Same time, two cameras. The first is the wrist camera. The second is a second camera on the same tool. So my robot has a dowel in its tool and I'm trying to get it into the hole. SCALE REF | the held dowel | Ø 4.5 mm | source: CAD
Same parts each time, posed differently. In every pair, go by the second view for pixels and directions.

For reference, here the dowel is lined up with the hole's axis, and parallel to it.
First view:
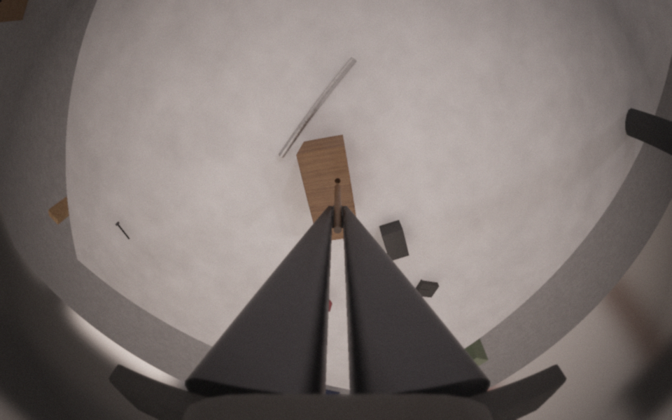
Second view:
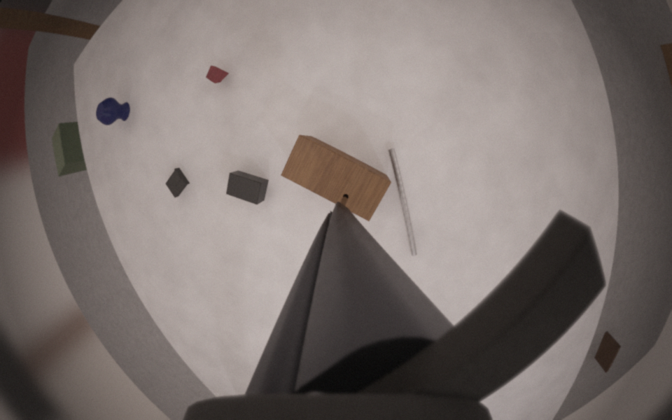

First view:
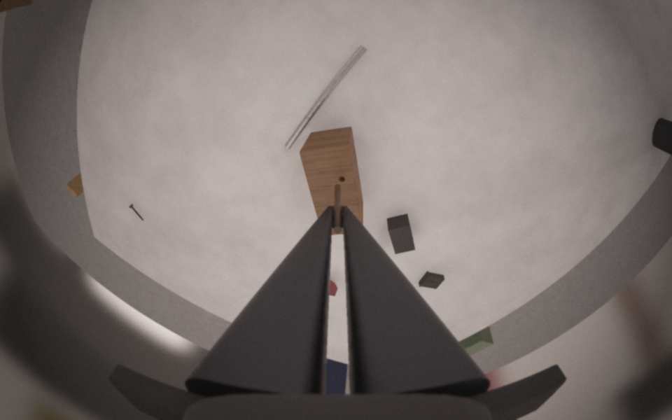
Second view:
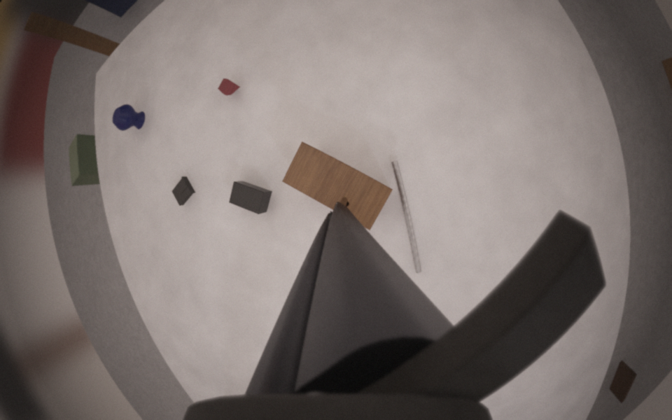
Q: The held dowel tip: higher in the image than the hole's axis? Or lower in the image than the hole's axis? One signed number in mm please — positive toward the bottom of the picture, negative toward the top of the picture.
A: -3.6

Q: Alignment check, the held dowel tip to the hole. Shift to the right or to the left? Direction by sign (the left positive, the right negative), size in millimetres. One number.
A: -0.3

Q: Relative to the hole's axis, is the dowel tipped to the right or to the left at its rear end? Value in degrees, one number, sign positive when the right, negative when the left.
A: 3

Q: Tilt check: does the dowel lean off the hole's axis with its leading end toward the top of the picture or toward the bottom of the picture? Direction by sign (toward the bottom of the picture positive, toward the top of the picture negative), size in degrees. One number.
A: -9
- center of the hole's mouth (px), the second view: [346, 203]
